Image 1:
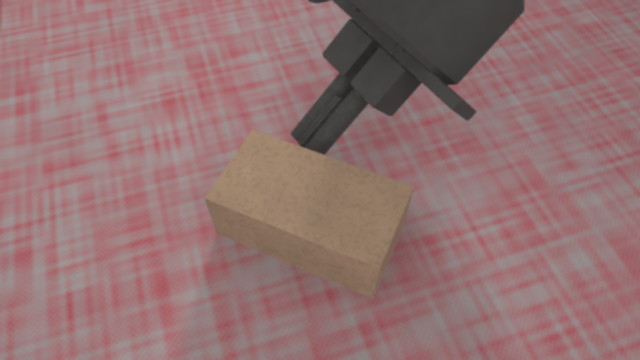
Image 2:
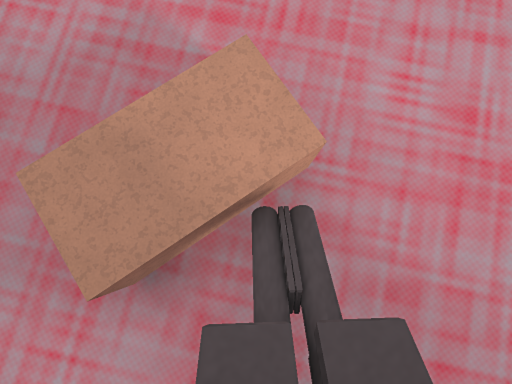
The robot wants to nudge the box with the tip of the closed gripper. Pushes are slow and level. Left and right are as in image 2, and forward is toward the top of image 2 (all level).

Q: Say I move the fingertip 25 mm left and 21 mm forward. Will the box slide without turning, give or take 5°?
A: No.

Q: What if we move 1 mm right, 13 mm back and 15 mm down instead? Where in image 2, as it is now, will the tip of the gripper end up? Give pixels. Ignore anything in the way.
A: (281, 253)

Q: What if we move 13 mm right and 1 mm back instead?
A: (319, 220)

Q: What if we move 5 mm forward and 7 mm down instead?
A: (280, 206)

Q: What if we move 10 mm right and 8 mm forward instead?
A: (311, 194)

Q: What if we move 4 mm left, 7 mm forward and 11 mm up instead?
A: (273, 191)

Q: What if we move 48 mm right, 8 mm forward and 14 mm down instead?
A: (396, 200)
